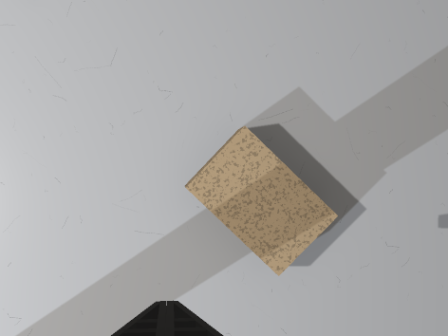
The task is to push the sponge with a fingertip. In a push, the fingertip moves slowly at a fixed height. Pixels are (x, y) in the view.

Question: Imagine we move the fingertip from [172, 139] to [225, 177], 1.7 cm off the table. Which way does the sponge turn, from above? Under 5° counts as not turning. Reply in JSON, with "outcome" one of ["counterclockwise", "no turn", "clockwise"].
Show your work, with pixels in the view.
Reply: In the view, it goes mostly right.
The center of mass is at [257, 200].
The push's line passes through the center of mass.
Pushing right, through the center of mass, slides it with almost no turn.
Answer: {"outcome": "no turn"}
